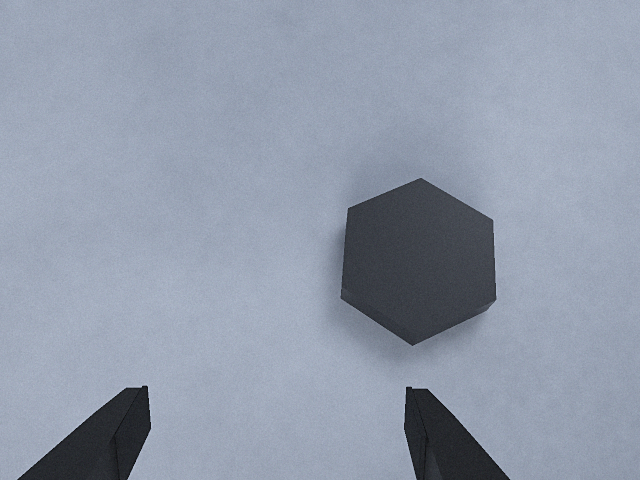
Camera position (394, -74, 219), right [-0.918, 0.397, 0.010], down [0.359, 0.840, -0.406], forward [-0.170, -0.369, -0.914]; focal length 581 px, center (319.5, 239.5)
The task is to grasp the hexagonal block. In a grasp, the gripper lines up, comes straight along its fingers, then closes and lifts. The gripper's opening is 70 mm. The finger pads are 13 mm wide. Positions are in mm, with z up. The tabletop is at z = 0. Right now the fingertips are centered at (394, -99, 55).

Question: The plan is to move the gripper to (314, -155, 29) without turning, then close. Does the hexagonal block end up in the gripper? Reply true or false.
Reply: false

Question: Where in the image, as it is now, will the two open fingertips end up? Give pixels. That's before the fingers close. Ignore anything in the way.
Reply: (330, 188) and (517, 189)
